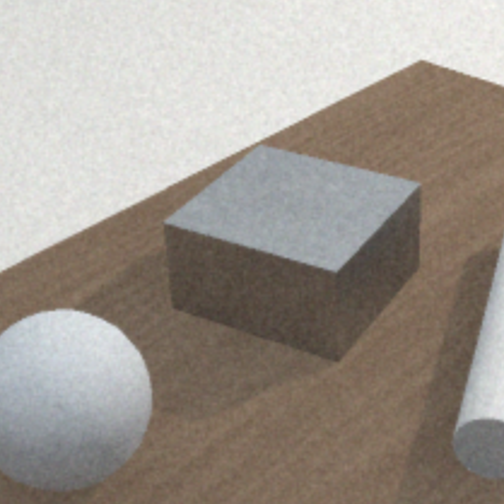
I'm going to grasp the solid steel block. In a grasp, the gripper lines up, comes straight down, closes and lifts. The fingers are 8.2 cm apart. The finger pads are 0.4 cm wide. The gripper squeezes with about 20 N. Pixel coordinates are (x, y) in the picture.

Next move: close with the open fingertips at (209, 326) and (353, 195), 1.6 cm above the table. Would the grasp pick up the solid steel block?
Yes.
